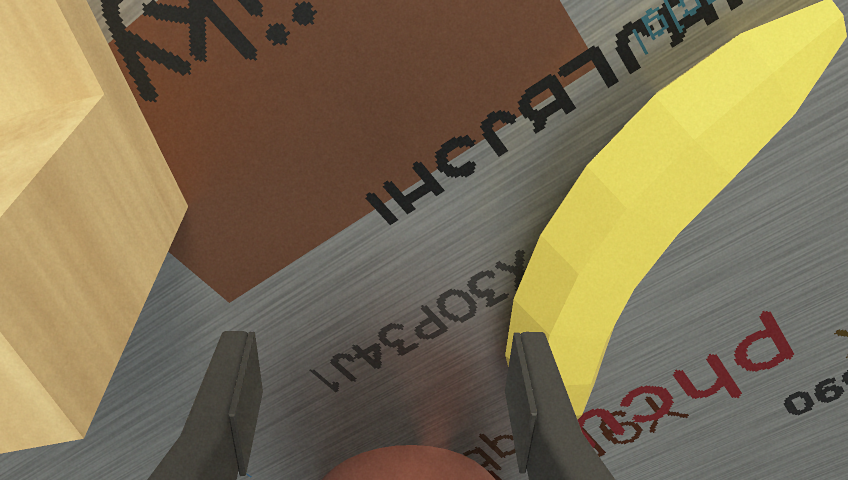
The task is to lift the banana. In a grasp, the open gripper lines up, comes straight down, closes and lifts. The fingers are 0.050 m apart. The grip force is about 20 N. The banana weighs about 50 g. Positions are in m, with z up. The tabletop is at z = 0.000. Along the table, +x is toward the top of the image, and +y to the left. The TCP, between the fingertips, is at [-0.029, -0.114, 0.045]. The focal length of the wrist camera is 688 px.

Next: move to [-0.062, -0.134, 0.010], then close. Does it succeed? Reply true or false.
false
